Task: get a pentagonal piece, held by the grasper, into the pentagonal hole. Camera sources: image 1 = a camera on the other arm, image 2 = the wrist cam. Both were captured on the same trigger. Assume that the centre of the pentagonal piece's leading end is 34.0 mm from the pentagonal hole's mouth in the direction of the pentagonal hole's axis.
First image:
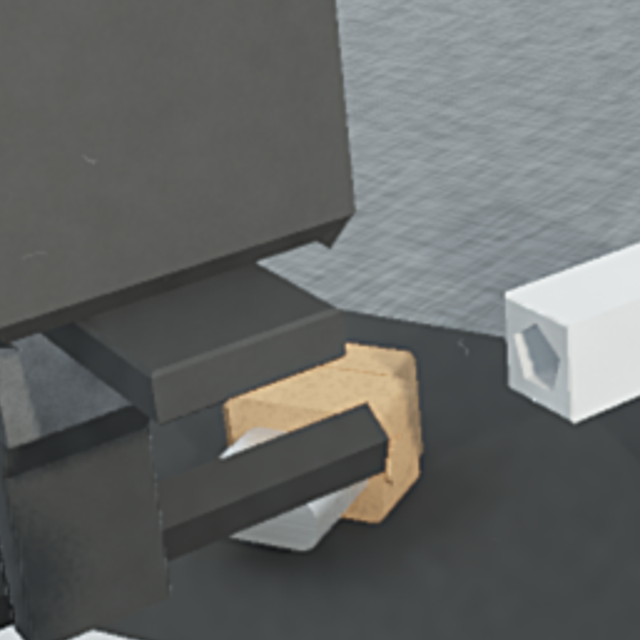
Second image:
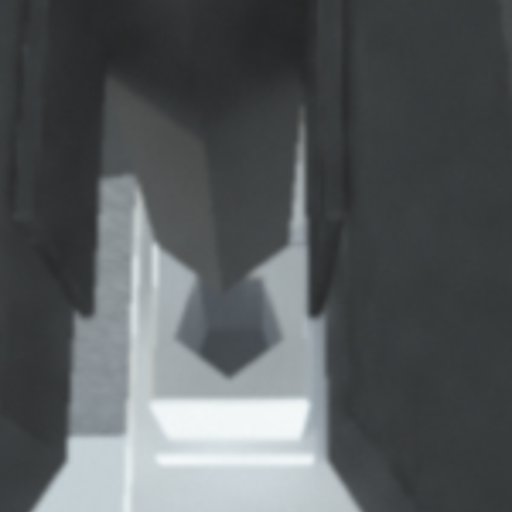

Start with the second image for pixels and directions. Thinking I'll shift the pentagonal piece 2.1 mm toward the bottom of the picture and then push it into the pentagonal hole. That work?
Yes. It's already straight, so go ahead.
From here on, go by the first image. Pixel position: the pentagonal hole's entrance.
[537, 357]
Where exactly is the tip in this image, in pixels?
[370, 435]
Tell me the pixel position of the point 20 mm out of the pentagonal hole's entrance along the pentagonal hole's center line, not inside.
[441, 395]
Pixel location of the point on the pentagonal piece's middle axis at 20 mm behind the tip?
[262, 479]
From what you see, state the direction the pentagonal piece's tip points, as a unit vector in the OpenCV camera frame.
[0.81, -0.31, 0.49]
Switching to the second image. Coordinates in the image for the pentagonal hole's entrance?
[229, 320]
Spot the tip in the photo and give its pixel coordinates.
[223, 223]
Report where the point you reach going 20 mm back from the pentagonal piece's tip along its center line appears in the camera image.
[216, 155]
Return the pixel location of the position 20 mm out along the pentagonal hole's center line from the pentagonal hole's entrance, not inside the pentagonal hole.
[225, 281]
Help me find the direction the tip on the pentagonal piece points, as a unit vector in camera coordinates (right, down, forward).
[0.00, 0.38, 0.92]
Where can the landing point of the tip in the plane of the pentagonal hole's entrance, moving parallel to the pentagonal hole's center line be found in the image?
[230, 301]
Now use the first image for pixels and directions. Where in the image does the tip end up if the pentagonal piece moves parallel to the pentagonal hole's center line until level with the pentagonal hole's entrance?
[537, 369]
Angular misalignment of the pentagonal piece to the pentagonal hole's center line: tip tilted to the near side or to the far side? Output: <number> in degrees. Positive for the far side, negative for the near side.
0
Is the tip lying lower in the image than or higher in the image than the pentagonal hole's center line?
Lower
